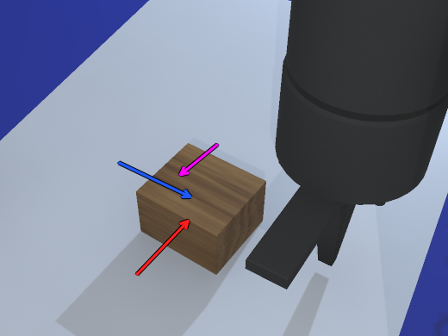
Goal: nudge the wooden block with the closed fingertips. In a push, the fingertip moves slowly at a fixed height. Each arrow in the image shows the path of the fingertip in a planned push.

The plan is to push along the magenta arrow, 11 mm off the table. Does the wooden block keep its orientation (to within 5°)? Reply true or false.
false
